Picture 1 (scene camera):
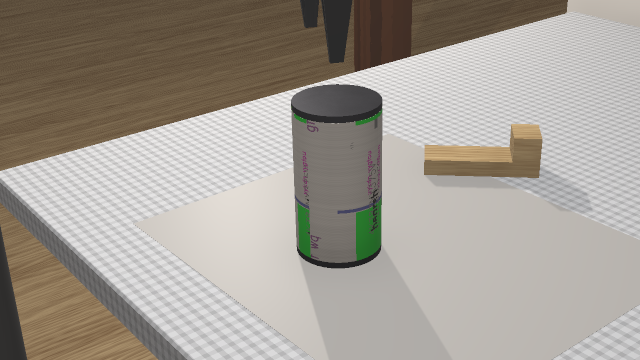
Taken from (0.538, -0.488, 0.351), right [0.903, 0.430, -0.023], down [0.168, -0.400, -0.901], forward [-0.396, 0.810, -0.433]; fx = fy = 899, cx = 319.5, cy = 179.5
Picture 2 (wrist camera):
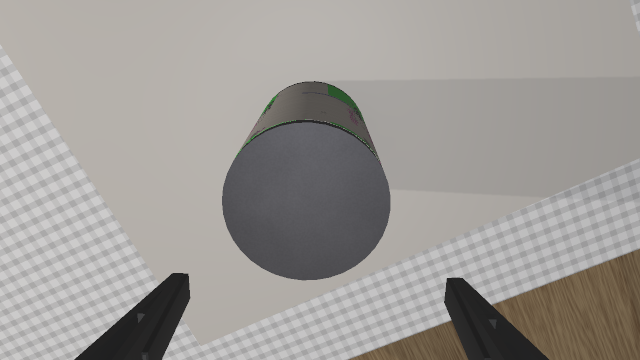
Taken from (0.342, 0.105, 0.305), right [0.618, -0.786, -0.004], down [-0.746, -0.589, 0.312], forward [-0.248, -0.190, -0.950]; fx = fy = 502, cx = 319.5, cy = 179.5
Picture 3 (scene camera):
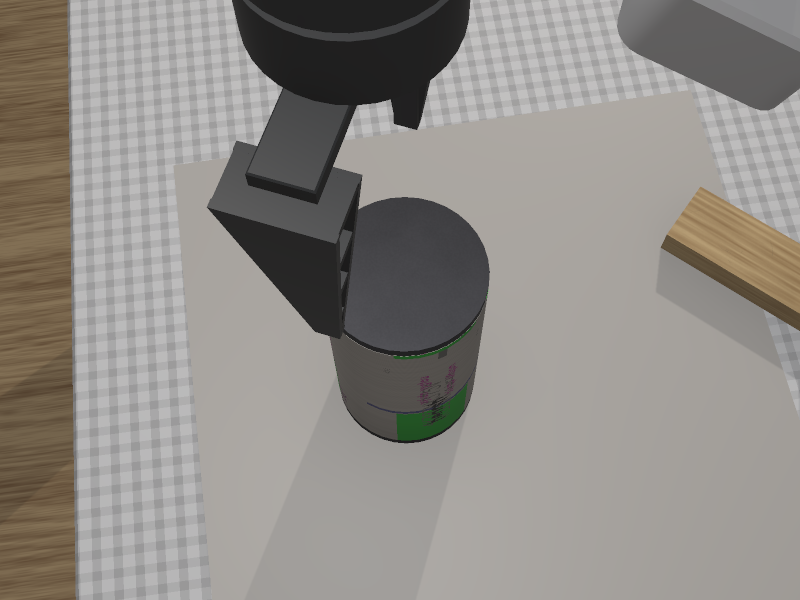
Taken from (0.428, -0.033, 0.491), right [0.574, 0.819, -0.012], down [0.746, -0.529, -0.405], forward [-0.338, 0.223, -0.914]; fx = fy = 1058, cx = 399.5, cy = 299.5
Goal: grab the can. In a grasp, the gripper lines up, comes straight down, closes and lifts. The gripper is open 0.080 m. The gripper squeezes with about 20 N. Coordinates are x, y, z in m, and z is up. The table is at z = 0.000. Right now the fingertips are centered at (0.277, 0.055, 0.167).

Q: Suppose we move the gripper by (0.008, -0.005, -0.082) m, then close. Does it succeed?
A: No

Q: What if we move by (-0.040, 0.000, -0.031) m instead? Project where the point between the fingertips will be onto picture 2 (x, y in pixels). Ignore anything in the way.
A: (255, 317)

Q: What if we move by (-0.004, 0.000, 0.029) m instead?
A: (305, 358)

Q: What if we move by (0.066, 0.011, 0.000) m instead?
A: (435, 101)

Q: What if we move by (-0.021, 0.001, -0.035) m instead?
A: (283, 276)
